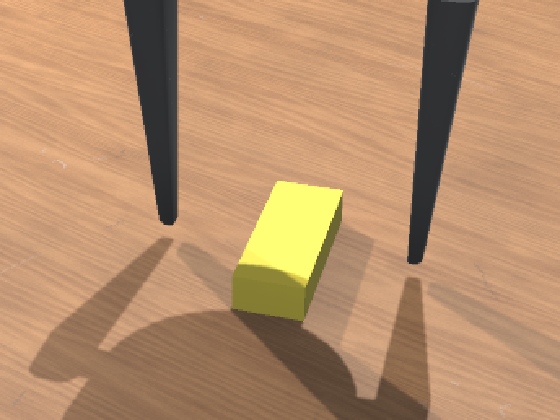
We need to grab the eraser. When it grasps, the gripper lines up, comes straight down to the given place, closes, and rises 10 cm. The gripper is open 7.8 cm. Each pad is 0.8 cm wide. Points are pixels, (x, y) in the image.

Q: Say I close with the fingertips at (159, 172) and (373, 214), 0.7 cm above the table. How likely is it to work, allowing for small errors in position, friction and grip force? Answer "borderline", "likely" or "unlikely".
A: borderline
